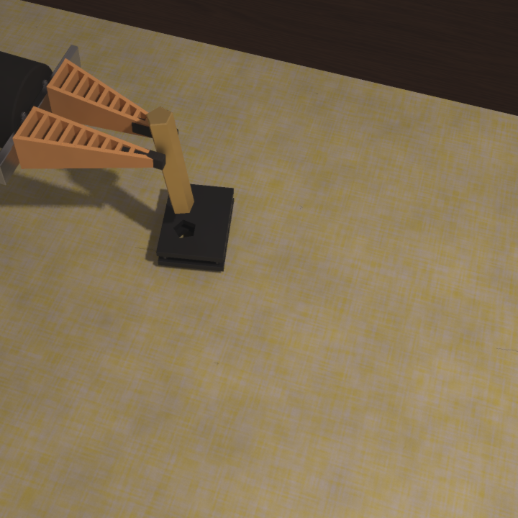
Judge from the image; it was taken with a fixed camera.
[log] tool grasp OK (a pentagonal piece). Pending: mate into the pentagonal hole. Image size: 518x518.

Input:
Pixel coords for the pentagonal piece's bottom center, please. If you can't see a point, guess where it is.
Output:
[182, 205]
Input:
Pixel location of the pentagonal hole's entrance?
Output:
[185, 229]
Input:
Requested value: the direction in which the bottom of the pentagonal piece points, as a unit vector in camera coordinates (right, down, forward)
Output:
[0.07, 0.55, 0.83]
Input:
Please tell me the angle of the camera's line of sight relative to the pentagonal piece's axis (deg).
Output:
39
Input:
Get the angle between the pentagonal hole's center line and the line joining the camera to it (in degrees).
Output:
35
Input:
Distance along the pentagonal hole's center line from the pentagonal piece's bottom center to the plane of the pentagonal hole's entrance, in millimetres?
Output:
32.1 mm
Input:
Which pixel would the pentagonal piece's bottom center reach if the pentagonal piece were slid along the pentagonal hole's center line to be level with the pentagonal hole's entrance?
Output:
[185, 229]
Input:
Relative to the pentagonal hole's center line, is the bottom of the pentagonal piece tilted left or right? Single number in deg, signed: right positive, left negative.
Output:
6
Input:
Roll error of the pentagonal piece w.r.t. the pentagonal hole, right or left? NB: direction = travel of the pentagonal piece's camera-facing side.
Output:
Left
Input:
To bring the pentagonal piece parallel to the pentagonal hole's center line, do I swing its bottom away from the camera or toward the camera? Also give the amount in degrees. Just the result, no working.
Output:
1 degree away
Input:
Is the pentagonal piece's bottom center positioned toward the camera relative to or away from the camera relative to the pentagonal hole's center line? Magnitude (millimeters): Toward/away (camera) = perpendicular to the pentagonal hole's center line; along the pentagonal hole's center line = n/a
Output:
0.0 mm
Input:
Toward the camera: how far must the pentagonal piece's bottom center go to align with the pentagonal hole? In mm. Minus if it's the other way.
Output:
0.0
